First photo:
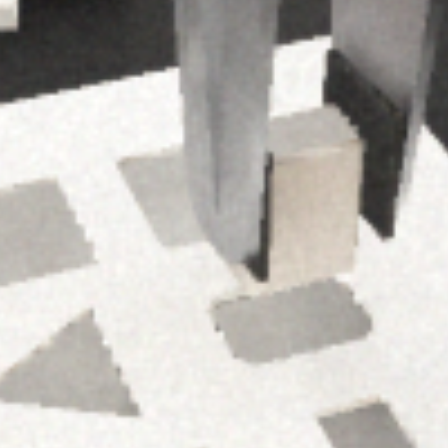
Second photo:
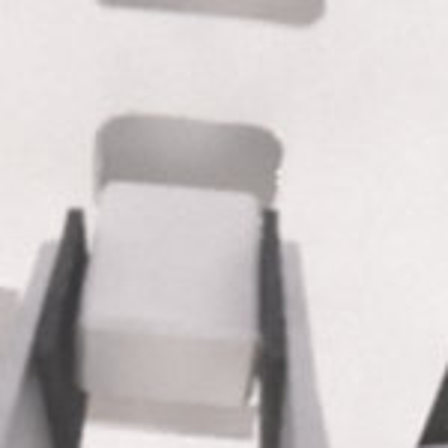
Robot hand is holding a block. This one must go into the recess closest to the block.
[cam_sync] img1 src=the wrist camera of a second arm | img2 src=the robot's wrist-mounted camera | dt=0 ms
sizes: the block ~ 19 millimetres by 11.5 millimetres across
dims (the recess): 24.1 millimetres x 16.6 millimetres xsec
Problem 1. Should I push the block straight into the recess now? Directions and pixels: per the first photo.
Yes. It's lined up and straight, so guide it straight in.

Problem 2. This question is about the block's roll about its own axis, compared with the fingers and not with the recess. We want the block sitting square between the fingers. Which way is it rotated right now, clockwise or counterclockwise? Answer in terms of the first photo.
Right now it's rotated clockwise, by 6°.

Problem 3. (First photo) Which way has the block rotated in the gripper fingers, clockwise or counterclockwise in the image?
Clockwise
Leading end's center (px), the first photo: (289, 266)
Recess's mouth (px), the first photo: (292, 315)
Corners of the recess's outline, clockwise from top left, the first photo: (205, 301), (339, 267), (382, 329), (242, 366)
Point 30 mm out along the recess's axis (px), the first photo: (298, 166)
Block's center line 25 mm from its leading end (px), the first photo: (294, 138)
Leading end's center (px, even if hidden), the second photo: (178, 221)
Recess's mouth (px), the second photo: (189, 176)
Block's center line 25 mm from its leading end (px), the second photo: (167, 361)
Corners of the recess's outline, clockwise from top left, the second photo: (101, 114), (288, 132), (270, 234), (97, 218)
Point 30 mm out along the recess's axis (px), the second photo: (178, 326)
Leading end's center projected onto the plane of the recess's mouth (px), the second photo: (182, 175)
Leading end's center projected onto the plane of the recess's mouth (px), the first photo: (287, 316)
